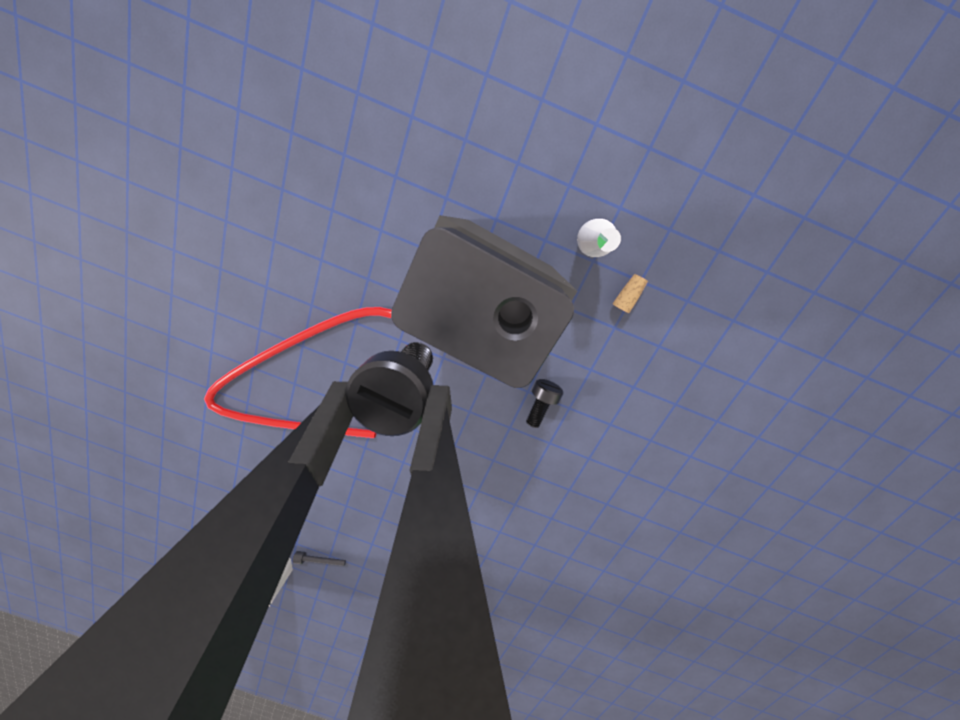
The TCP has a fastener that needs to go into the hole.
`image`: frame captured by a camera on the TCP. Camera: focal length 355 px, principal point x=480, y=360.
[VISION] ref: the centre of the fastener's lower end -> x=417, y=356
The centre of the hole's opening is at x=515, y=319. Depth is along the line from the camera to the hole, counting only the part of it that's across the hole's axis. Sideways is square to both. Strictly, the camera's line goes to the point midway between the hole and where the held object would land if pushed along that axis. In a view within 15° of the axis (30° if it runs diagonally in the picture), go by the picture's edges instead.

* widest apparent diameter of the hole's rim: 35 px
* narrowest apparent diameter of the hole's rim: 34 px
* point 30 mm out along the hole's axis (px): x=516, y=342
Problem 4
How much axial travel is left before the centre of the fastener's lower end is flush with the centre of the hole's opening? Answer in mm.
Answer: Hard to tell when looking along the axis: roughly 4 to 19 mm. A side view would settle it.
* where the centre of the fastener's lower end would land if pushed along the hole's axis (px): x=427, y=343
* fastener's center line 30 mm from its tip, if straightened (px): x=391, y=392
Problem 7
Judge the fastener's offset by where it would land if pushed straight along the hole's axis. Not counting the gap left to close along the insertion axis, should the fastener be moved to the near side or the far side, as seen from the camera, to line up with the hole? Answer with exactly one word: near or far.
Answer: near
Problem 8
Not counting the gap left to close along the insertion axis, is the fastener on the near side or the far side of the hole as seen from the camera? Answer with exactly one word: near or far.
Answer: far
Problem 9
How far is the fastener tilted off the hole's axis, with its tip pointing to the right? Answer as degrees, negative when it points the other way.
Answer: 0
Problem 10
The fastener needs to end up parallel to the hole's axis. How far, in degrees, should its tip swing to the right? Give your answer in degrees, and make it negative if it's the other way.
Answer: 0
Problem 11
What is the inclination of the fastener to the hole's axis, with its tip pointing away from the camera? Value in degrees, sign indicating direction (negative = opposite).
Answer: 0
